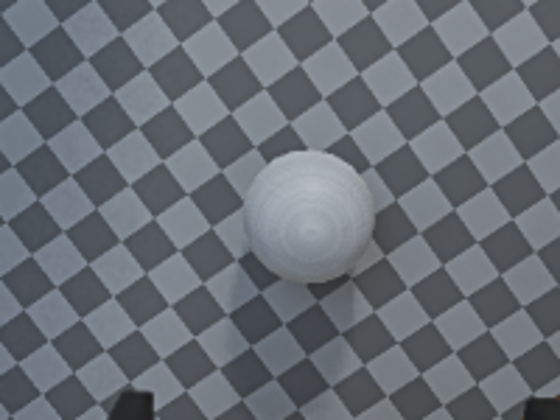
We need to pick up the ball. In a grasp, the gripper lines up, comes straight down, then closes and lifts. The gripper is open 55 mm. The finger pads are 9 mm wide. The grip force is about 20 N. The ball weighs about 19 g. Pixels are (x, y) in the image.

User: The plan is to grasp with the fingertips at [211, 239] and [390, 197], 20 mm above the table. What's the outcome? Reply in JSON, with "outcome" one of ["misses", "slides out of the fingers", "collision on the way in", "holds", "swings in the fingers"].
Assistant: {"outcome": "holds"}
